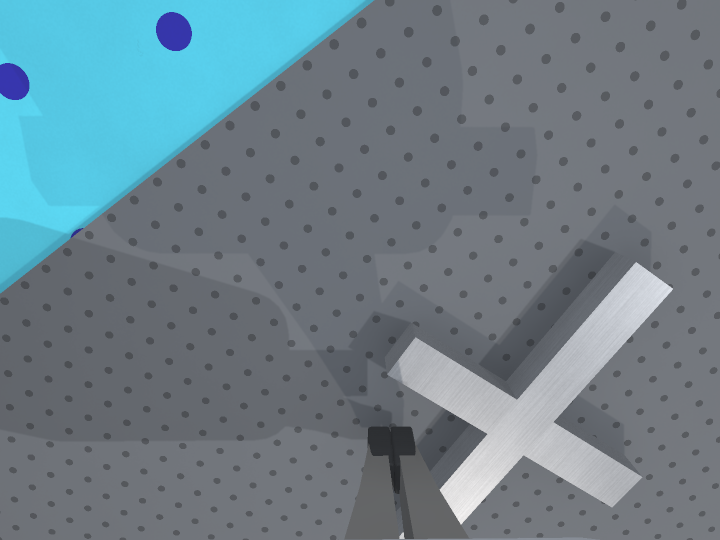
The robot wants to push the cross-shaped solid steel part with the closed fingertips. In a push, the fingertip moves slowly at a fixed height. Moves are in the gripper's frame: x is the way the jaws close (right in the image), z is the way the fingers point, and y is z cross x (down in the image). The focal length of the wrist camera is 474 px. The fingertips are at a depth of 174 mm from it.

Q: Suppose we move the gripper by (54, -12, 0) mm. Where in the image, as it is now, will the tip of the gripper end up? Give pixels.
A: (538, 411)

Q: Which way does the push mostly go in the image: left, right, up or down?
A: right

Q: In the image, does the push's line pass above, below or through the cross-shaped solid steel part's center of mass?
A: Through it

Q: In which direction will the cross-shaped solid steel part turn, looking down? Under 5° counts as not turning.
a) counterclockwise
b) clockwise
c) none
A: c
